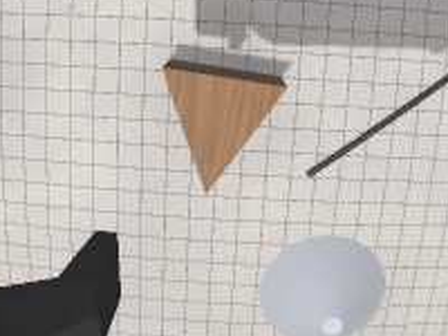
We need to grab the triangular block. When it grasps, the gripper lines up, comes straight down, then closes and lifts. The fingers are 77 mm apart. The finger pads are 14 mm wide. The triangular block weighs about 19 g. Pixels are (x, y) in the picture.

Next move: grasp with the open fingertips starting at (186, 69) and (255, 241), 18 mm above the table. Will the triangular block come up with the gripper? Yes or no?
No
